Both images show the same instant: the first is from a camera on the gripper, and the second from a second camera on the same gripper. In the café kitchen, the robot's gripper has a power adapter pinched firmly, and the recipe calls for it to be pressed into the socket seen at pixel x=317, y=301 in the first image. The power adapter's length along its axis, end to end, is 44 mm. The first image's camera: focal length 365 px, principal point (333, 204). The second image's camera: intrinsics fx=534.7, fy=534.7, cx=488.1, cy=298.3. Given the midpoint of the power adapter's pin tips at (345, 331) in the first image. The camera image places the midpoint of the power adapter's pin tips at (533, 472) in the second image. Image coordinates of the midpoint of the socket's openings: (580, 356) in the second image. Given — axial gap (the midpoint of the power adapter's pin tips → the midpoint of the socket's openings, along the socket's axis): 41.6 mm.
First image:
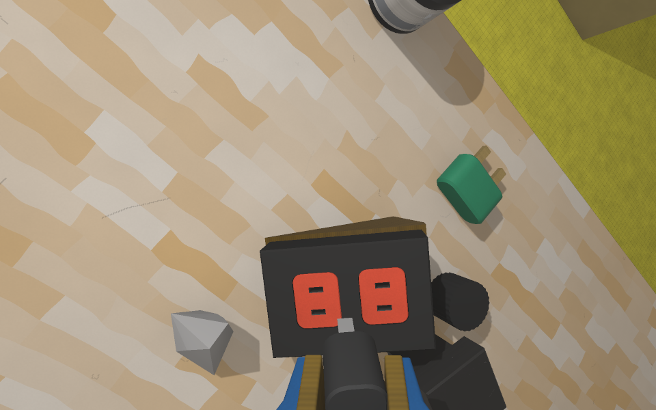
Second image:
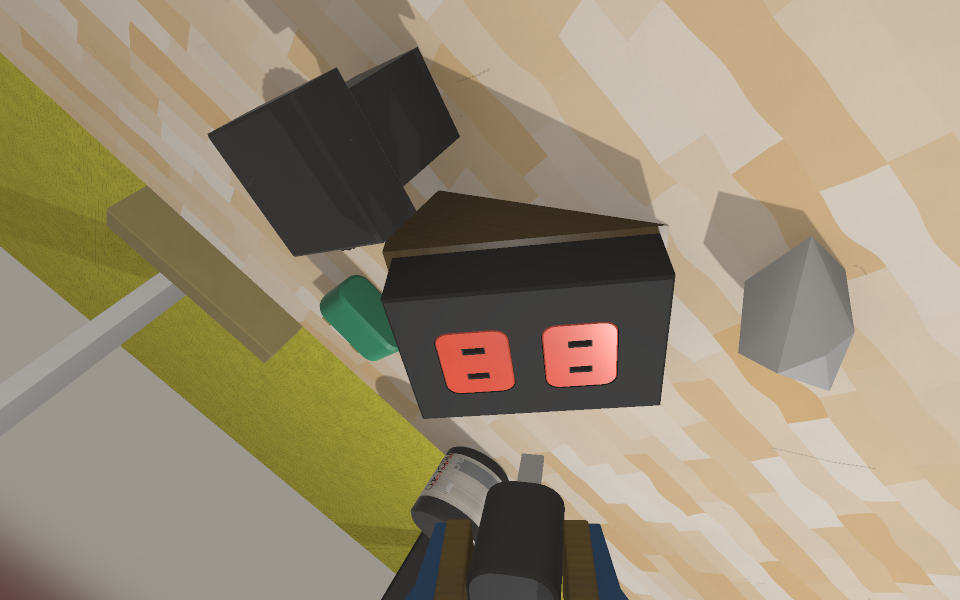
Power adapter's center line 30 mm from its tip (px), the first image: (352, 388)
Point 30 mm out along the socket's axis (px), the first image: (309, 325)
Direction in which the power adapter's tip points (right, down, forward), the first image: [-0.06, -0.35, 0.93]
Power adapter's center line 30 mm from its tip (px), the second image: (520, 564)
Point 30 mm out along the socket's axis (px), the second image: (590, 431)
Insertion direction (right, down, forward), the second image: [0.03, -0.66, 0.75]
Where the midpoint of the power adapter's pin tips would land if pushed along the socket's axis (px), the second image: (529, 364)
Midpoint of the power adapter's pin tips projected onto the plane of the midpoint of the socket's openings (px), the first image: (349, 295)
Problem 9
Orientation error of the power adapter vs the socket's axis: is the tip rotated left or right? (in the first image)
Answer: Left
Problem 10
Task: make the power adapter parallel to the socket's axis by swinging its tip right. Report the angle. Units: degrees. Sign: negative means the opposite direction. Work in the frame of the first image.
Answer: 11
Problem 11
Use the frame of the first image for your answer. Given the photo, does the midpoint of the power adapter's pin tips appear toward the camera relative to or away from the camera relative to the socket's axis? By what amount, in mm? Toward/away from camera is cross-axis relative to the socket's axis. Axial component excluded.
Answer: Toward, 7.2 mm
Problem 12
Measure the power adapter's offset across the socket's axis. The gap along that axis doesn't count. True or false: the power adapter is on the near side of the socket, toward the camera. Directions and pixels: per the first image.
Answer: True
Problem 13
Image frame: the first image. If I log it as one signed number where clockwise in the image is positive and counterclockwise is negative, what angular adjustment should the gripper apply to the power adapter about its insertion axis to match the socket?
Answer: -4°
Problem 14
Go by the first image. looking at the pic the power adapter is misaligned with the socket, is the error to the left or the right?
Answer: to the right
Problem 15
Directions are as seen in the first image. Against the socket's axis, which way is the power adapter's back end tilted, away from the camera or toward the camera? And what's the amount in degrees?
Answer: Away, 12°
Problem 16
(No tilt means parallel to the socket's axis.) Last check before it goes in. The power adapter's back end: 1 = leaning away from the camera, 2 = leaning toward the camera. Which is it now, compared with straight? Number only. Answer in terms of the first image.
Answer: 1
